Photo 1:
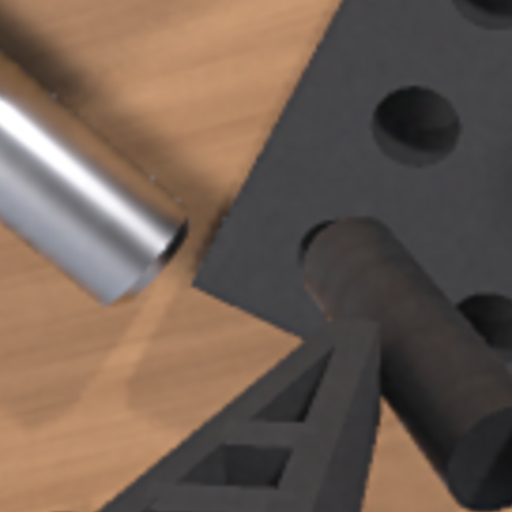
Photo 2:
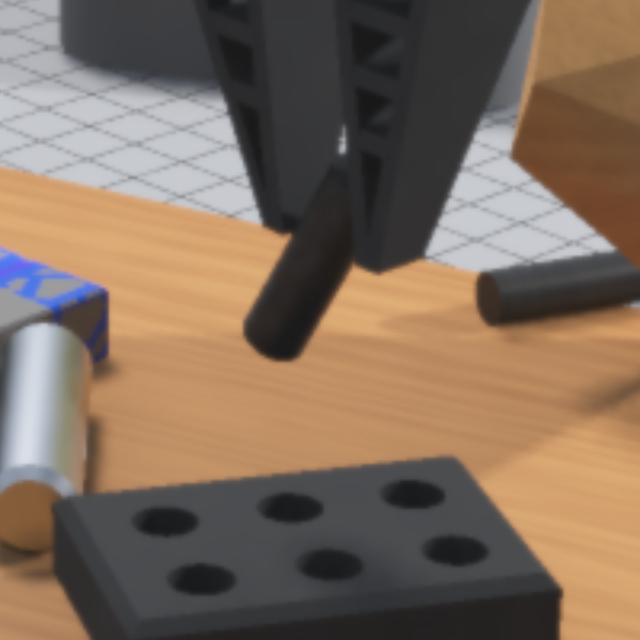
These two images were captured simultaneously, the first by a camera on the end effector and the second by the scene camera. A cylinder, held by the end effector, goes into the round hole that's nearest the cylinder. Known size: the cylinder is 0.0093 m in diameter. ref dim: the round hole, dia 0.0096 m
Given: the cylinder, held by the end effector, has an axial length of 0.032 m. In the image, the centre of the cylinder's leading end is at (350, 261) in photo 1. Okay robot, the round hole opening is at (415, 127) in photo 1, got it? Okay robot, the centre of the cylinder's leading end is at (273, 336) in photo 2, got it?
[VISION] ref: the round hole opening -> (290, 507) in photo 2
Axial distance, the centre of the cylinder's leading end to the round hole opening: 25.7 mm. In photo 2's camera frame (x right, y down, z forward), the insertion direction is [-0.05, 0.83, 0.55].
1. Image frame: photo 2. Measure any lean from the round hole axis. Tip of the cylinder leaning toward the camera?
No
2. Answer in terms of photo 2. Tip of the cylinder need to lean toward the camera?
Yes
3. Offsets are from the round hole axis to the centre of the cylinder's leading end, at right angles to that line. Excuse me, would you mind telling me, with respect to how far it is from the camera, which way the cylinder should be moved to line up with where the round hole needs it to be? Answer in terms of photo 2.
Nearer the camera
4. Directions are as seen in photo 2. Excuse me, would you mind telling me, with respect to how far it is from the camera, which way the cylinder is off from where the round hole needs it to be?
Too far from the camera
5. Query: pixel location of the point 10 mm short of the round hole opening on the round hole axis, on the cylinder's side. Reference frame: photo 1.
(402, 170)
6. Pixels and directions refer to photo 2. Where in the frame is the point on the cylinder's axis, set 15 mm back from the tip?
(314, 264)
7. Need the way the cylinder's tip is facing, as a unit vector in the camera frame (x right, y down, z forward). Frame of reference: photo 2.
[-0.42, 0.51, 0.75]
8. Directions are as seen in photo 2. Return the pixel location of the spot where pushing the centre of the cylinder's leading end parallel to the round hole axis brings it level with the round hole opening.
(270, 504)
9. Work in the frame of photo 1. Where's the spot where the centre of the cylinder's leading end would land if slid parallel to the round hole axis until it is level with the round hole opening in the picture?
(390, 137)
